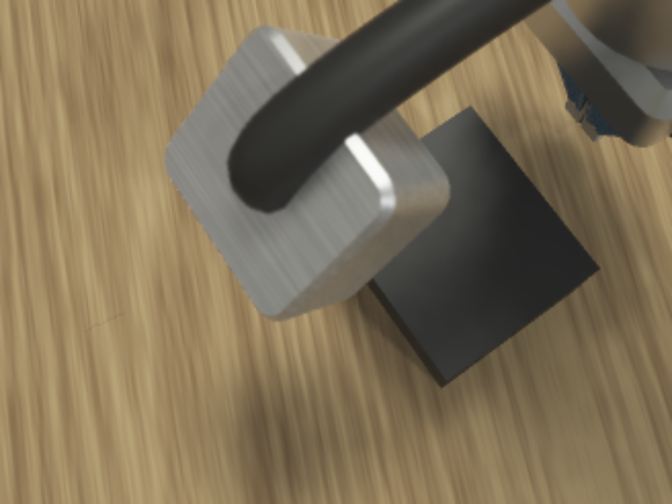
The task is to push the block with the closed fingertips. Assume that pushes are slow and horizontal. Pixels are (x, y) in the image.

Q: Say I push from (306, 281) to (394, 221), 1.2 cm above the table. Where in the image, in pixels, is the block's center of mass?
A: (455, 252)

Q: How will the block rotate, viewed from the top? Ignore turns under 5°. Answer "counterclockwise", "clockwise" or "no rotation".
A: clockwise
